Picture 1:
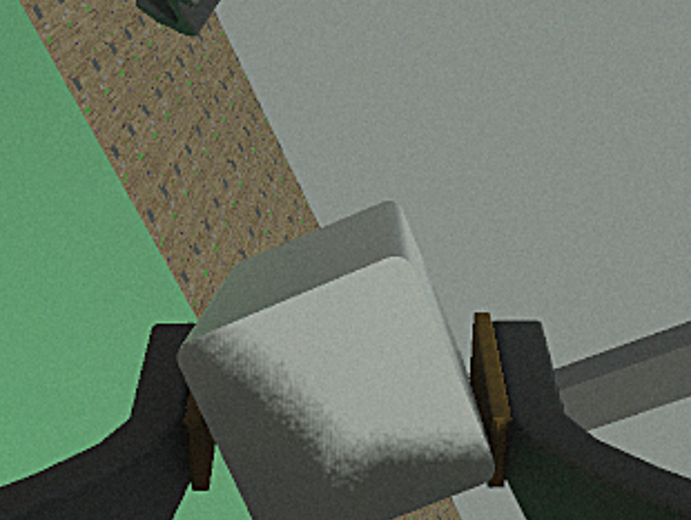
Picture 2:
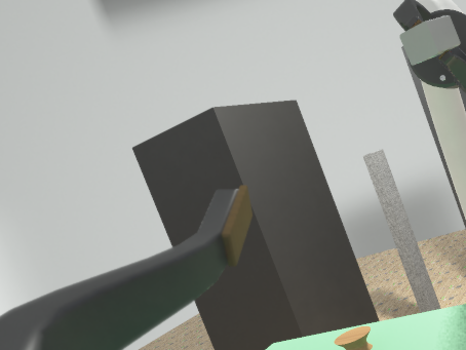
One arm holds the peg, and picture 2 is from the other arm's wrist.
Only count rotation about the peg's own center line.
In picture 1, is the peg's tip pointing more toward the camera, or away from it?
Away

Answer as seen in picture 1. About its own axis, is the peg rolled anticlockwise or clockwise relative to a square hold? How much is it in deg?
22.6° anticlockwise

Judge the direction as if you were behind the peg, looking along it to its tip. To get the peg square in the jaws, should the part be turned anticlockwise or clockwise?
Clockwise
